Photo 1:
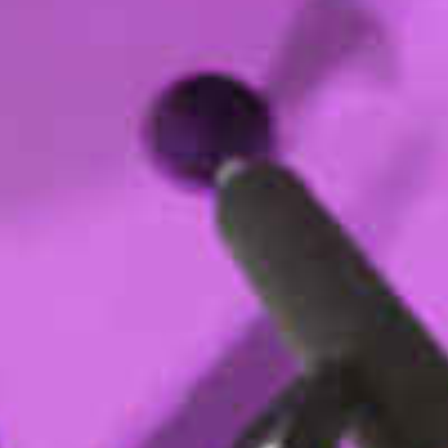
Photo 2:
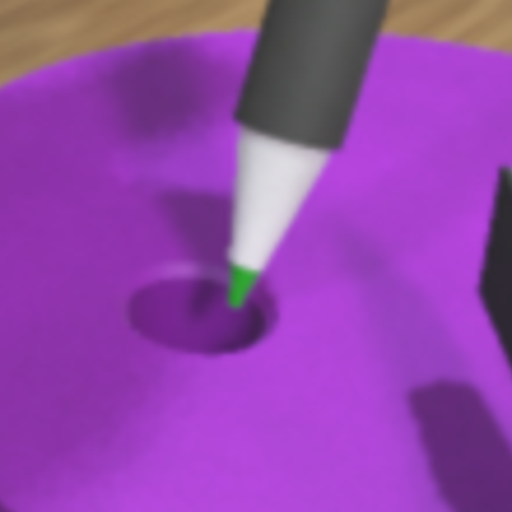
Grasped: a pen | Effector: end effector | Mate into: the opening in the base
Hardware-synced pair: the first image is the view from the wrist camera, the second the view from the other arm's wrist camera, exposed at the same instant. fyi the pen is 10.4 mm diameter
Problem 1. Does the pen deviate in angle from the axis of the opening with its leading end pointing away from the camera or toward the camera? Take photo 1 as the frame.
away

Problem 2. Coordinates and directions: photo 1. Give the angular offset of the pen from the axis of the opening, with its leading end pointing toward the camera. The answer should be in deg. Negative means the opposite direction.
-10

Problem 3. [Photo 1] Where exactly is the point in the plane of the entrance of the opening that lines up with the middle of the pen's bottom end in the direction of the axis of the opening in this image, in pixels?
(229, 159)

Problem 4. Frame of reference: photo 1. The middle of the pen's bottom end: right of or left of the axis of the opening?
right

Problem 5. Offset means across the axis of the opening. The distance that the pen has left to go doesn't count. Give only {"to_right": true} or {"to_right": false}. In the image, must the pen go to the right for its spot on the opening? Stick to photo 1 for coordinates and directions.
{"to_right": false}

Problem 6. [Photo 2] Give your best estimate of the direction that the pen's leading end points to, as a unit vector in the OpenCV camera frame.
[-0.25, 0.92, 0.30]

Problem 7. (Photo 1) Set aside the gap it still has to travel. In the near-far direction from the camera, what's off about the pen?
It's too far from the camera.

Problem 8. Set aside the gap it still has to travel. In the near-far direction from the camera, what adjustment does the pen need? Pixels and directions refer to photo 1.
Move it nearer the camera.

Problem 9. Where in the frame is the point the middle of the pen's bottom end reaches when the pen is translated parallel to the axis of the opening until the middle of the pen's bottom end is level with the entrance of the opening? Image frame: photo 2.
(232, 313)

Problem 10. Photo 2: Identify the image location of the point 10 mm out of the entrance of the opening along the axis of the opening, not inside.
(210, 217)

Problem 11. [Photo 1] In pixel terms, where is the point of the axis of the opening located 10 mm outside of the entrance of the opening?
(199, 168)

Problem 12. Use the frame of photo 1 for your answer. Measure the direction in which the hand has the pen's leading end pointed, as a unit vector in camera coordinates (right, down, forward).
[-0.31, -0.29, 0.91]

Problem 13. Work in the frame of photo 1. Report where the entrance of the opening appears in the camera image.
(211, 134)

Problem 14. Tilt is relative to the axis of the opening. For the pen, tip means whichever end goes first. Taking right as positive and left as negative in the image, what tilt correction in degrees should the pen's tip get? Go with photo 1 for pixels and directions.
16°

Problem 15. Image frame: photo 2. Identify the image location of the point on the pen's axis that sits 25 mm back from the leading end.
(313, 49)

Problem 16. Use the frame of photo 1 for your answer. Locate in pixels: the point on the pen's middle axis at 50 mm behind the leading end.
(348, 327)

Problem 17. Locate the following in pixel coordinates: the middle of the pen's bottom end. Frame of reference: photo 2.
(233, 305)

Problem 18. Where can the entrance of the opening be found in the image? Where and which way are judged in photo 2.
(197, 306)

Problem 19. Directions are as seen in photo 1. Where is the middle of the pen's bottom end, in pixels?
(228, 162)

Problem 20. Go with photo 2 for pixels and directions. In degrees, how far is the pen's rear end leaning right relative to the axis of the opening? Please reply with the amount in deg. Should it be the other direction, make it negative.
8
